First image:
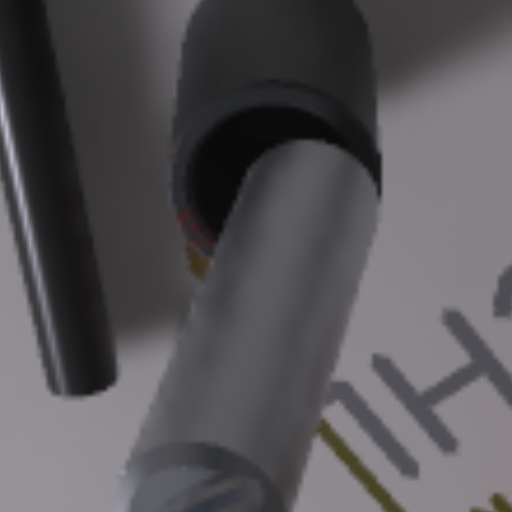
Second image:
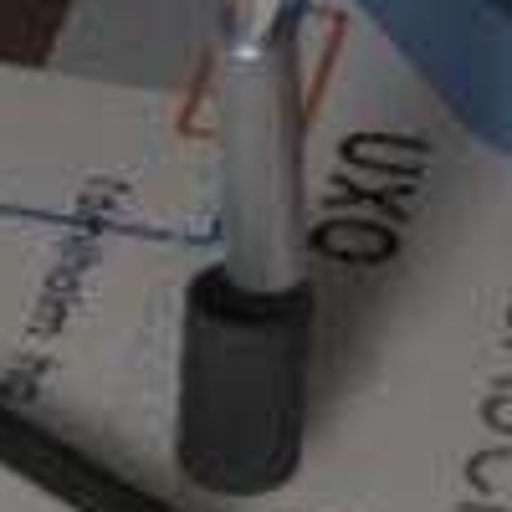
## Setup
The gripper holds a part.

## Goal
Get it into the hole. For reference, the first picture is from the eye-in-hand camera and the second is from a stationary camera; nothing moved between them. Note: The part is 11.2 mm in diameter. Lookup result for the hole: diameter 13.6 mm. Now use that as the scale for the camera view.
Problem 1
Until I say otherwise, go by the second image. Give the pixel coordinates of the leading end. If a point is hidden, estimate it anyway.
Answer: [267, 268]

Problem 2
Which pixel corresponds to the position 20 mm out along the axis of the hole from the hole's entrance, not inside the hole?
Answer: [258, 172]

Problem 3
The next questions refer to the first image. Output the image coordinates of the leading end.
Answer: [312, 198]

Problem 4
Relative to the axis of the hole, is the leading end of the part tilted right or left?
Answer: Right

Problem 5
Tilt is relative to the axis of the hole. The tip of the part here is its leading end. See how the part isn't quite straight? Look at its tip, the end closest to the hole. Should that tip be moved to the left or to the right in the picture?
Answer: Left

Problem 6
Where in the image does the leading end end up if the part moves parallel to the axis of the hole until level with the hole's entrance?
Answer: [312, 184]

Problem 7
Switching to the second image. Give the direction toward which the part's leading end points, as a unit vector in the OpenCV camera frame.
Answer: [0.10, 0.65, 0.75]

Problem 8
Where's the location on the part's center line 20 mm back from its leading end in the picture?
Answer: [261, 160]

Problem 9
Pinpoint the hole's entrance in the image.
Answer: [249, 293]

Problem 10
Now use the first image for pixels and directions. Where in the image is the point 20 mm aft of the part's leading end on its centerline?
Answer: [267, 326]

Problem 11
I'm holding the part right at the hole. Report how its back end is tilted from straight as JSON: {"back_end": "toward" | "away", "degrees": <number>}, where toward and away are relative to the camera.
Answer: {"back_end": "away", "degrees": 3}

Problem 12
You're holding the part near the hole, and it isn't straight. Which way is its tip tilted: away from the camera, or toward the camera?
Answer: toward

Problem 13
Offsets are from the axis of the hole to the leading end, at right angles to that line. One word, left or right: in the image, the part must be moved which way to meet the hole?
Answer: left

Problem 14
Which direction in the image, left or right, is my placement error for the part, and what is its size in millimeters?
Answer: Right, 3 mm

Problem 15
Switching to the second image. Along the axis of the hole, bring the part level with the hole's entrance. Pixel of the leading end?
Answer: [266, 285]

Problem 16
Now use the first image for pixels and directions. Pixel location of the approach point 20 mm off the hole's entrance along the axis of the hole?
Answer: [271, 301]

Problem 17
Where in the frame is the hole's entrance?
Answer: [274, 186]

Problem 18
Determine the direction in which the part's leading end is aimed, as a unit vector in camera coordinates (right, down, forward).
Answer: [0.19, -0.62, 0.76]

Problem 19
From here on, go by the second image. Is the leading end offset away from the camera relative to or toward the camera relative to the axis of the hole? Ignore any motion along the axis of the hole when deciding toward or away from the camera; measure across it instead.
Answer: Away

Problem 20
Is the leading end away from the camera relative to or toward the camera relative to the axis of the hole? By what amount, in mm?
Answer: Away, 2 mm
